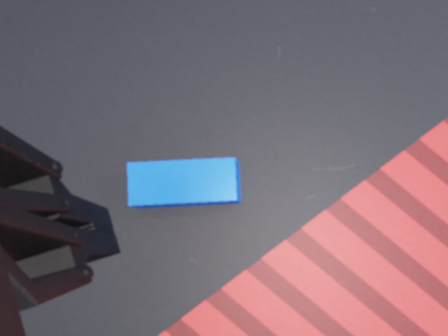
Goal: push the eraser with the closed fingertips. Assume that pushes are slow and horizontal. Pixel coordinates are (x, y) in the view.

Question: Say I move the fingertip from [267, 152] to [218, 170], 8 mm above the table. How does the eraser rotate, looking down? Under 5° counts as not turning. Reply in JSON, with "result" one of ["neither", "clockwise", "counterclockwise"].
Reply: {"result": "neither"}
